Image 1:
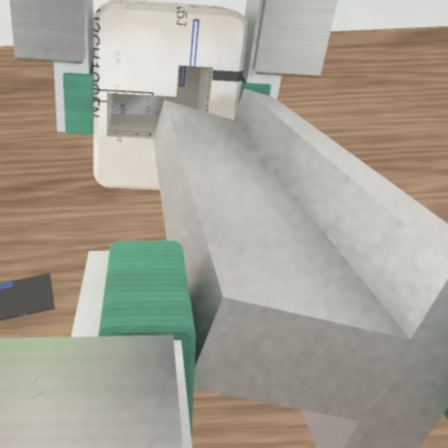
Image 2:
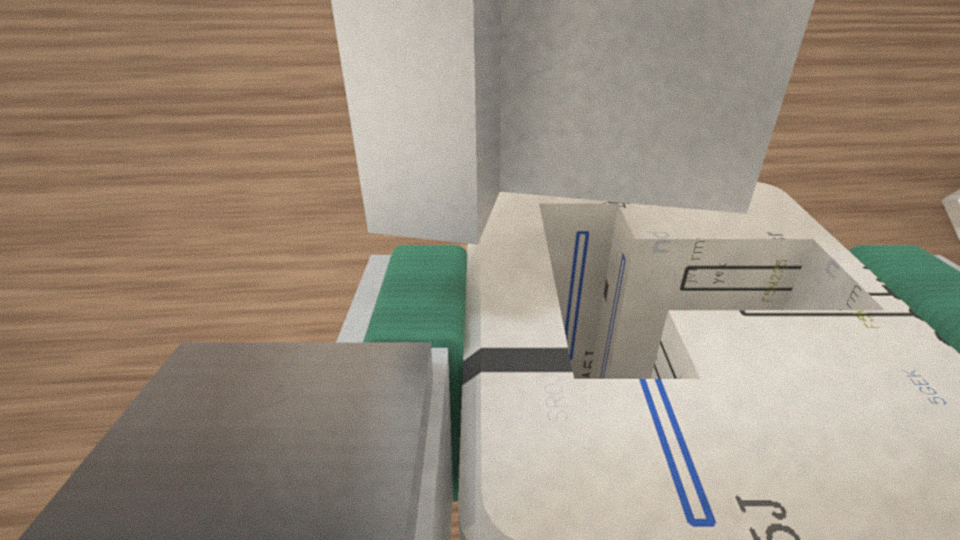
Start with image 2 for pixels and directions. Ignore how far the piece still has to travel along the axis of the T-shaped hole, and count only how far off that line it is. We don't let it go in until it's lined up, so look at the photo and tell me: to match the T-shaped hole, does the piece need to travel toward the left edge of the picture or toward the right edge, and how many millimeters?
Toward the right edge, 15.0 mm
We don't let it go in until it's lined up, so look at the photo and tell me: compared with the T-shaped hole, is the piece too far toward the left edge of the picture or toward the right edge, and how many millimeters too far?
Toward the left edge, 15.0 mm
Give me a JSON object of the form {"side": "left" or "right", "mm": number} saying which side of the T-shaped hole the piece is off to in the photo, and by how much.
{"side": "left", "mm": 15.0}
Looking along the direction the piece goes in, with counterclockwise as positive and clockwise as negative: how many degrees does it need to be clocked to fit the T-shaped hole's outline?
13°
